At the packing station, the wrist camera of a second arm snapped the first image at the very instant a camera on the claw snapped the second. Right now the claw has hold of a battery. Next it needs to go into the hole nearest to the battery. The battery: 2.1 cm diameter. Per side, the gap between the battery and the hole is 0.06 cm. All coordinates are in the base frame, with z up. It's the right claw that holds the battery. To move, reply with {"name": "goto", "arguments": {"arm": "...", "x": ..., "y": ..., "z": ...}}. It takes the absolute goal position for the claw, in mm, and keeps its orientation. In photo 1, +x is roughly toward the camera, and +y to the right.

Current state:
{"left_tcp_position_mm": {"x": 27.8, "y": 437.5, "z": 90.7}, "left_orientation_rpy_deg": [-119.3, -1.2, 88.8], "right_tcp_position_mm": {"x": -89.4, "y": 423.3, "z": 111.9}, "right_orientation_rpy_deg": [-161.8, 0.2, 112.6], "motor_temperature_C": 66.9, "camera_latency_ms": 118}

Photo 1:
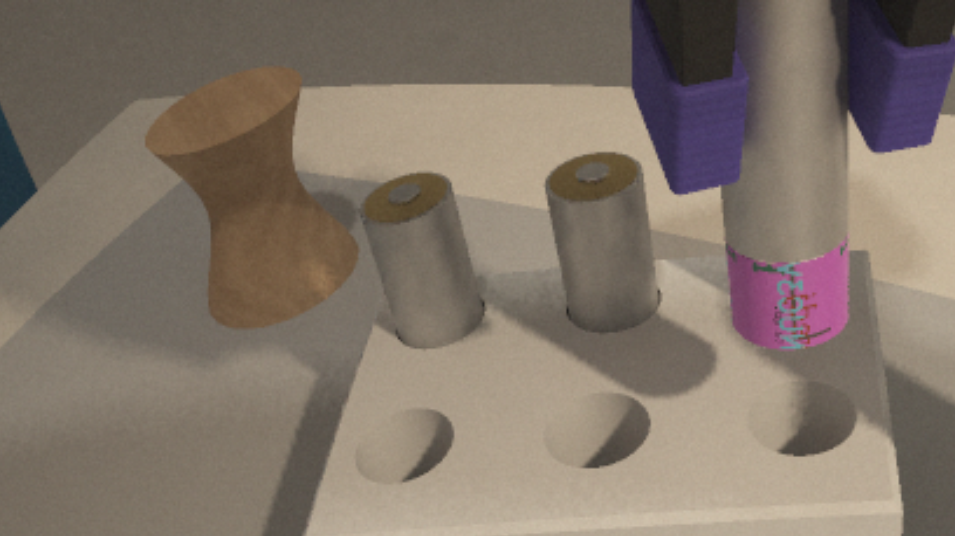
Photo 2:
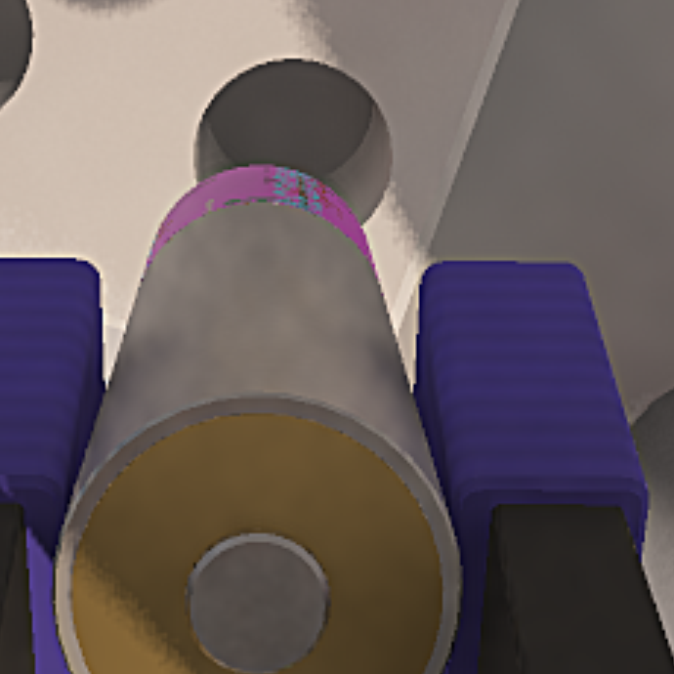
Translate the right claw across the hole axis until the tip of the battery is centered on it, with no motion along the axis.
{"name": "goto", "arguments": {"arm": "right", "x": -95.1, "y": 424.5, "z": 111.9}}

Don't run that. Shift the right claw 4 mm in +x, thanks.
{"name": "goto", "arguments": {"arm": "right", "x": -85.4, "y": 423.3, "z": 111.9}}
